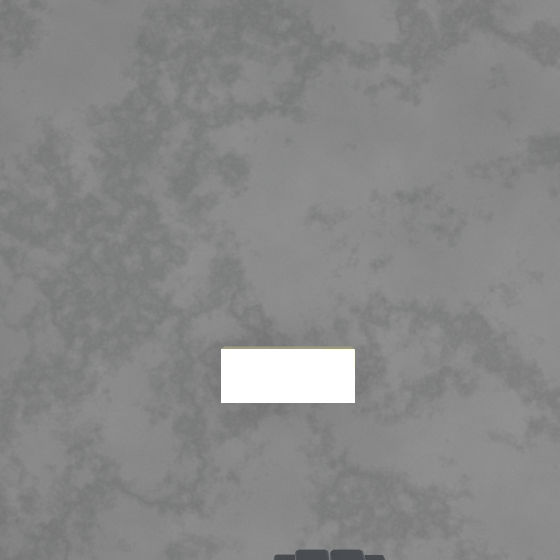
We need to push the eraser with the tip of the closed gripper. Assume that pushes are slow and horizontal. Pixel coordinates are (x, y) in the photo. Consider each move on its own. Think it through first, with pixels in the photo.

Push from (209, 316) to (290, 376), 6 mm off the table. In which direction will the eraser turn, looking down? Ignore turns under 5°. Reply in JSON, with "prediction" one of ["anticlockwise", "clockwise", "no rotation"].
Center of mass: (287, 373)
The line of the push goes through the center of mass.
The fingertip meets that side 54° from head-on, so it slides along it, and the force ends up right of the center of mass.
That turns it counterclockwise.
Answer: {"prediction": "anticlockwise"}

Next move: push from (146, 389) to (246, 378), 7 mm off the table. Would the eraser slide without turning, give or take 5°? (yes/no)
Center of mass: (287, 373)
The line of the push goes through the center of mass.
That leaves almost no lever to turn it.
Answer: yes

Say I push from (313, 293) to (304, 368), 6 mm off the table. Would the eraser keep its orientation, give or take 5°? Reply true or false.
Center of mass: (287, 373)
Looking along the push, its line passes 6 mm left of the center of mass.
Pushing on the left turns it clockwise.
Answer: false

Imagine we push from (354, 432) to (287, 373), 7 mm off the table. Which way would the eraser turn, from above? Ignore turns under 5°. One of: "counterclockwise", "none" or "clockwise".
Center of mass: (287, 373)
The line of the push goes through the center of mass.
The fingertip meets that side 49° from head-on, so it slides along it, and the force ends up right of the center of mass.
That turns it counterclockwise.
Answer: counterclockwise

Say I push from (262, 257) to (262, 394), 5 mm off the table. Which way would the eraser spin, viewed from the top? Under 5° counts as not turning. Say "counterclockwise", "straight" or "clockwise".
Center of mass: (287, 373)
Looking along the push, its line passes 10 mm right of the center of mass.
Pushing on the right turns it counterclockwise.
Answer: counterclockwise
